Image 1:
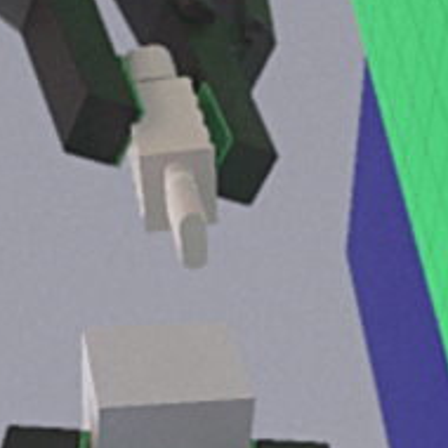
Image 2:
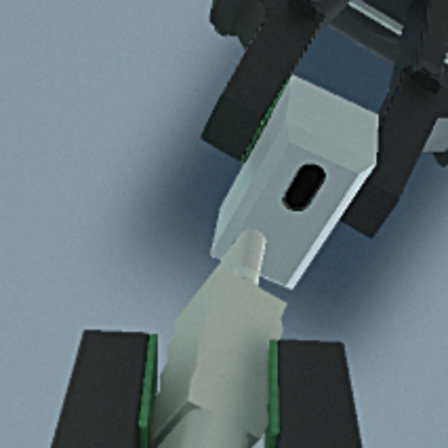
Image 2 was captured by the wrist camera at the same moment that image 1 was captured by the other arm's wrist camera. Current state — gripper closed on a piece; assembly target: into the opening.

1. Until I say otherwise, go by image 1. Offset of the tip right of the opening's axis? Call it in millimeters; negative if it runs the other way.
11.0
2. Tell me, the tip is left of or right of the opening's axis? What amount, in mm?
11.0 mm right
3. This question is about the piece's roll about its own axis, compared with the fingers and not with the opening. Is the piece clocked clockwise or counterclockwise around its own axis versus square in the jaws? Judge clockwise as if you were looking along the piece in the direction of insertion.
Clockwise
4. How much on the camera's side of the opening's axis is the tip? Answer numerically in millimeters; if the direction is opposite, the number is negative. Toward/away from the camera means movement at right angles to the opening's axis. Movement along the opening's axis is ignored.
0.2
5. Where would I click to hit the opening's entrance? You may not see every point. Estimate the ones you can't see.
(154, 376)
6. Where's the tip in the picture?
(193, 242)
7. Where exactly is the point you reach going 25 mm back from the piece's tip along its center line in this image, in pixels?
(171, 164)
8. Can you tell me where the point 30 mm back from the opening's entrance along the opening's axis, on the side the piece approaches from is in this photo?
(124, 262)
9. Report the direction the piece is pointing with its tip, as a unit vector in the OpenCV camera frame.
[0.15, 0.68, -0.72]
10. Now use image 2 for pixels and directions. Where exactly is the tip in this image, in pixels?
(243, 251)
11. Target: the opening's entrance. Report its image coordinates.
(303, 188)
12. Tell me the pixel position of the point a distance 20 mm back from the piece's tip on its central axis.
(225, 330)
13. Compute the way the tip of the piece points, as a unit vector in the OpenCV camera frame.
[0.16, -0.70, 0.70]
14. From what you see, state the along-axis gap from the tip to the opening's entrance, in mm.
29.2
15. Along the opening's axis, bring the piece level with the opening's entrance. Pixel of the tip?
(261, 151)
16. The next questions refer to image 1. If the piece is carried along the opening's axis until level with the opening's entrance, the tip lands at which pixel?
(232, 351)
